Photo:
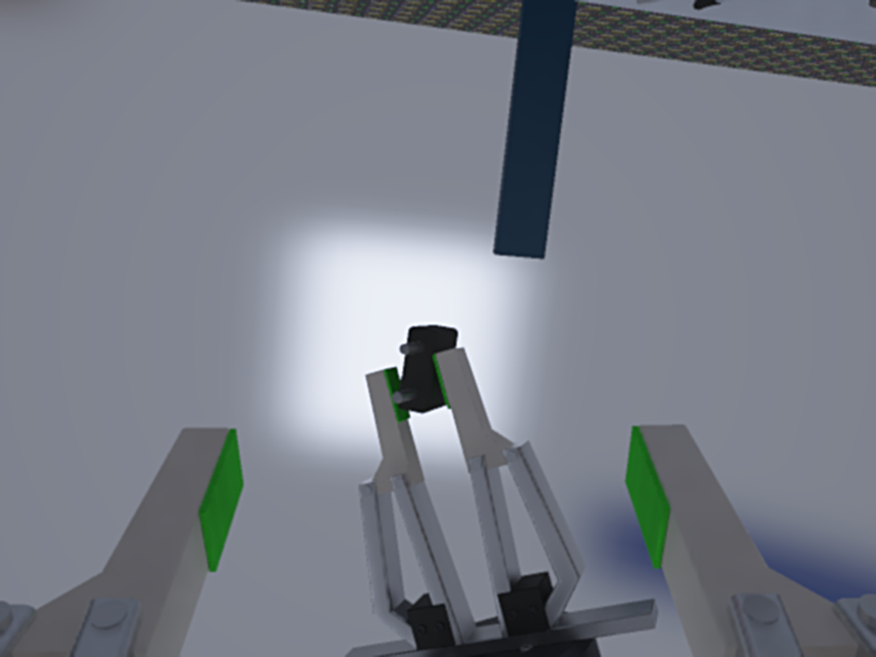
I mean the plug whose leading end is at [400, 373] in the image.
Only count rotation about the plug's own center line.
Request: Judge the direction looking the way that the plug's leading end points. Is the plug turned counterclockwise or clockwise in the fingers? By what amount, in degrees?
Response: 25° counterclockwise

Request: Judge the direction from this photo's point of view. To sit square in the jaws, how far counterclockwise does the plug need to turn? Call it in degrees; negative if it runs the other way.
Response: 25

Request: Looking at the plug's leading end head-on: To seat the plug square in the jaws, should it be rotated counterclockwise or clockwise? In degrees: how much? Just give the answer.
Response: 25° counterclockwise
